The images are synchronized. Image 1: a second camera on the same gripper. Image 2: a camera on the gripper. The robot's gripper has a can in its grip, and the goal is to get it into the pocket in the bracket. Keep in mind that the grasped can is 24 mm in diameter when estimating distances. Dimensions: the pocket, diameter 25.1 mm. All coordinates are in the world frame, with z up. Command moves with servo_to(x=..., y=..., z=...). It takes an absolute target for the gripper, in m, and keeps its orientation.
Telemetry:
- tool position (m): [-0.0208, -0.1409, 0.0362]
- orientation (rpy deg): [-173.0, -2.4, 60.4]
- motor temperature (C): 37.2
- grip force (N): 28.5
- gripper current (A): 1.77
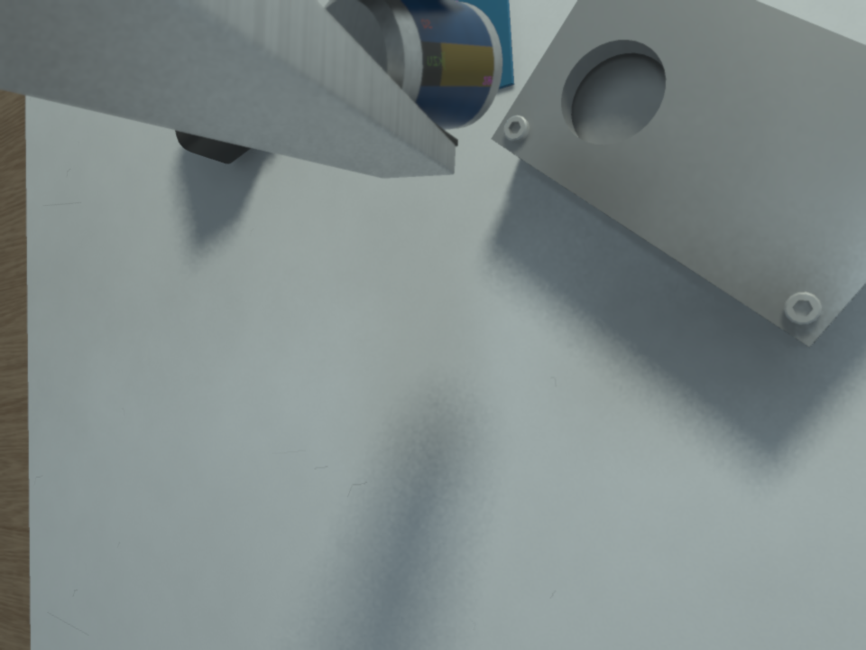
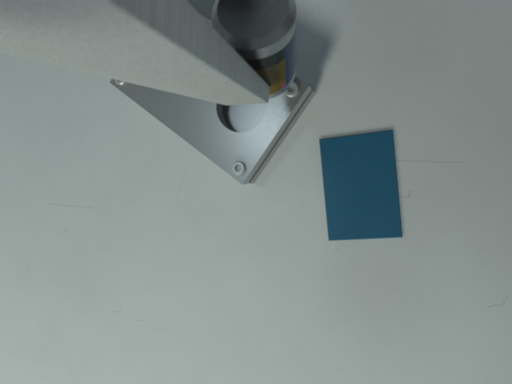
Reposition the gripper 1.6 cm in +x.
servo_to(x=-0.0048, y=-0.1409, z=0.0362)
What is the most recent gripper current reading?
1.77 A
